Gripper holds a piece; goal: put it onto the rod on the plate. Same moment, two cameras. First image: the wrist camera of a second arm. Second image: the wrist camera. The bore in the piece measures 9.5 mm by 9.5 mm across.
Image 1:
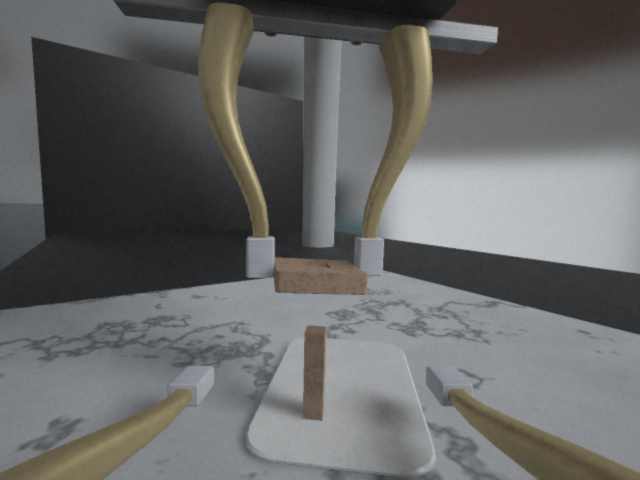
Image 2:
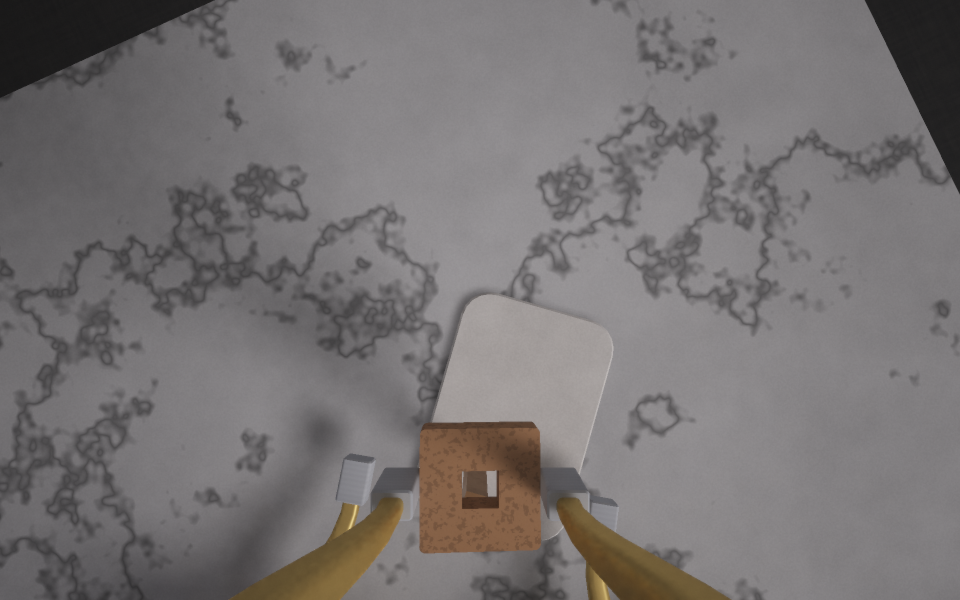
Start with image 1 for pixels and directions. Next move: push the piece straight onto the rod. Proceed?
Not yet. Swing the piece's back end 3° to the left, pivoting on its leading end. Roll it 16° clockwise, as seen from its back end. Shift the piece 13 mm nearer to the camera. Then guide it straight on.

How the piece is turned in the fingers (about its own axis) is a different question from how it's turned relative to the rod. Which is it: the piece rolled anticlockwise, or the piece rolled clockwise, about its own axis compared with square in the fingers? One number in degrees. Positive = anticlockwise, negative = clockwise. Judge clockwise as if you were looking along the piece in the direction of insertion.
0
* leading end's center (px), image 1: [315, 283]
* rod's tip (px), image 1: [315, 329]
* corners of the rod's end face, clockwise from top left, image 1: [307, 325], [326, 326], [324, 334], [304, 332]
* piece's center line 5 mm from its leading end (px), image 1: [316, 270]
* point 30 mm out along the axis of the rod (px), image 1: [317, 242]
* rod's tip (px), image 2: [474, 504]
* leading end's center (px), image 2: [479, 479]
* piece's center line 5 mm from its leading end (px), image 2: [480, 486]
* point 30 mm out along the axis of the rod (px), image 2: [472, 565]
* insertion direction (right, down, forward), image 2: [-0.01, 0.02, 1.00]
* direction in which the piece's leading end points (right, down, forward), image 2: [-0.05, 0.04, 1.00]
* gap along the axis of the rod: 13 mm
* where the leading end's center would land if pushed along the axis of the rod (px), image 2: [478, 462]
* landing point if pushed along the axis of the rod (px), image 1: [314, 316]
